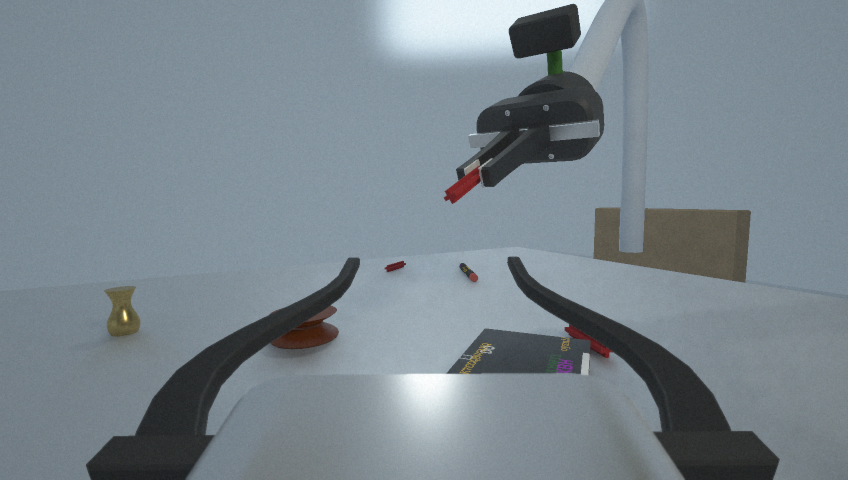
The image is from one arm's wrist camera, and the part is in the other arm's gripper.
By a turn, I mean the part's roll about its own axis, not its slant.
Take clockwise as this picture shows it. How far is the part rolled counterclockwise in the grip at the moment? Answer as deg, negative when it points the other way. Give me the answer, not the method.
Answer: 21
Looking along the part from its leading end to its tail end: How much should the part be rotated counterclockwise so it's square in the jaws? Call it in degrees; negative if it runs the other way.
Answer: -21
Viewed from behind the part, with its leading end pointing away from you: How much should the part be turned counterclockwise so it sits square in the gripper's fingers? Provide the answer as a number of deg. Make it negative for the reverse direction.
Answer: 21
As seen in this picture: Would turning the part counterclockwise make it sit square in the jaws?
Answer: no
